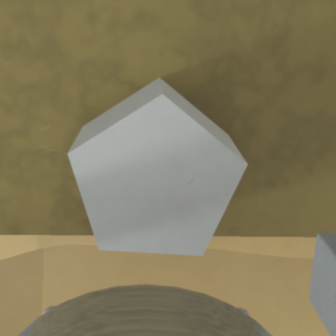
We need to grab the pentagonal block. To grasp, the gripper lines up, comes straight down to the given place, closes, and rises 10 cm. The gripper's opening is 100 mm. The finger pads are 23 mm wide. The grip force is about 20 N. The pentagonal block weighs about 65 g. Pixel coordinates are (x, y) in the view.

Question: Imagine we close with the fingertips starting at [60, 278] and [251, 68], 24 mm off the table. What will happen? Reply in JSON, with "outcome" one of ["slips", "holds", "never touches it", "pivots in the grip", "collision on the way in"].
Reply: {"outcome": "holds"}
